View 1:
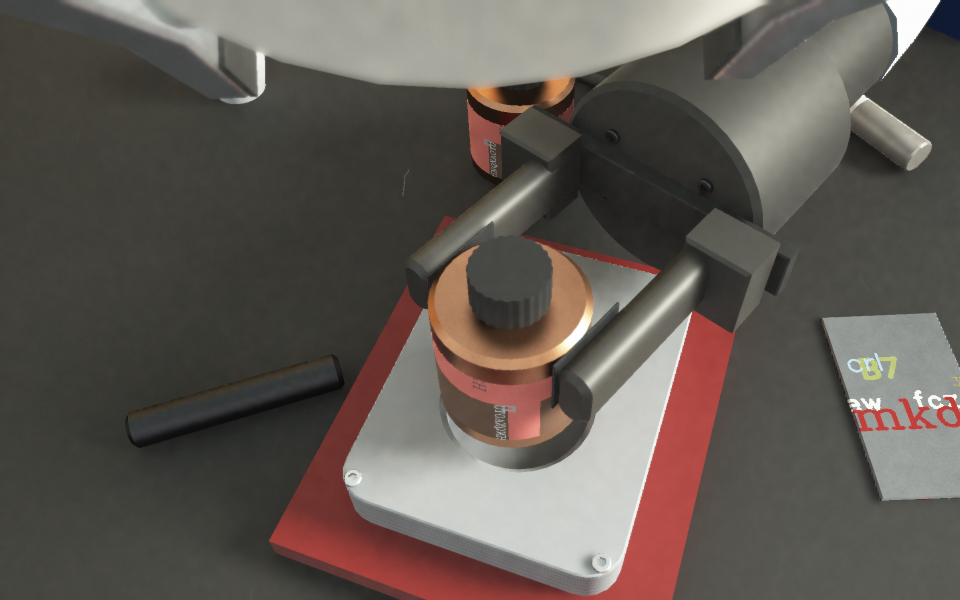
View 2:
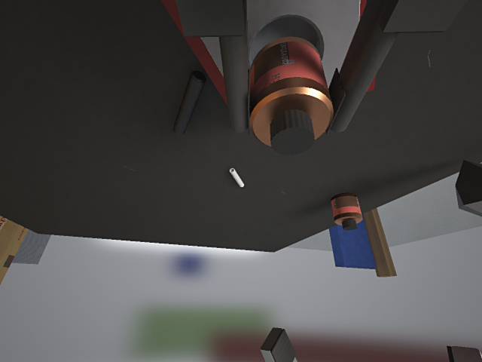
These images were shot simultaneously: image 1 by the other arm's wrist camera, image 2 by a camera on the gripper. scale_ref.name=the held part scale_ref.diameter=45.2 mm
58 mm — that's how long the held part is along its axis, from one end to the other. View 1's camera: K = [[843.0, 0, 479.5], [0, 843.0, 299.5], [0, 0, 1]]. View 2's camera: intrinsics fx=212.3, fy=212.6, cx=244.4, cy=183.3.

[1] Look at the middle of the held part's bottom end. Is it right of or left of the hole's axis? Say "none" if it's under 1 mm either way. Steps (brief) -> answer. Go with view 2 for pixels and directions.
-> Leading end at [284, 72], hole at [284, 59]
Gap along the axis ≈ 10.9 mm
Pushed straight in, it lands at [283, 62]
Its miss has a component of 1.1 px left
Scale that way ≈ 1.54 px/mm
Offset = 1.1 / 1.54 = 0.7 mm
Answer: none
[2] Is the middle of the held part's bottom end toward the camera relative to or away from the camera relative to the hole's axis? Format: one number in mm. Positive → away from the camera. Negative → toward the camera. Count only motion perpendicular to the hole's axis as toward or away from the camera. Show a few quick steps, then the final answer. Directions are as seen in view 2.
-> View 2: leading end at [284, 72], hole at [284, 59]
View 1: leading end at [512, 386], hole at [517, 400]
Let g be the gap along the axis, d the offset away from view 2's camera, and s the offset to the right in view 2
s ≈ -0.7 mm
In view 2 it looks 7.4 mm out along the axis: 0.53 g + 0.85 d = 7.4
In view 1 it looks 4.5 mm out along the axis: 0.51 g - 0.76 d - 0.41 s = 4.5
Solving: g = 11.0 mm, d = 1.8 mm
Answer: 1.8
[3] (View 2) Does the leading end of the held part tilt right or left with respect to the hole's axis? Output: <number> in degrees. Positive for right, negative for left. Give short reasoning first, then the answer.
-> Leading end at [284, 72]
50 mm back along its center line: [291, 130]
If it were straight, that would be at [291, 130]
The difference has a component of 0.0 px right
At about 1.9 px/mm, that's 0.0 / 1.9 = 0.0 mm
Its rear end leans asin(0.0 / 50) = 0° that way
Answer: 0
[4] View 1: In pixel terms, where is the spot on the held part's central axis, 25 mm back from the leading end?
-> [511, 340]
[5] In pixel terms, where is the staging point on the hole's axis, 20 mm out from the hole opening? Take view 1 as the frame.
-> [516, 366]
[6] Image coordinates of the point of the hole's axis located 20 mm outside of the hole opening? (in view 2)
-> [286, 78]
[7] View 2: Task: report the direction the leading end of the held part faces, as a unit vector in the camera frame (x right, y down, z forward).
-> [0.02, -0.88, 0.48]
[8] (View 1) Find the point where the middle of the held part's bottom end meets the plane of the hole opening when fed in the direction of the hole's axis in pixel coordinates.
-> [512, 404]
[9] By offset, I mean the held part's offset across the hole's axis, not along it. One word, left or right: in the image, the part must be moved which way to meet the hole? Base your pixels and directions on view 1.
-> right
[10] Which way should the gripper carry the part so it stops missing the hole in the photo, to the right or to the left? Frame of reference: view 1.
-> It should carry it to the right.
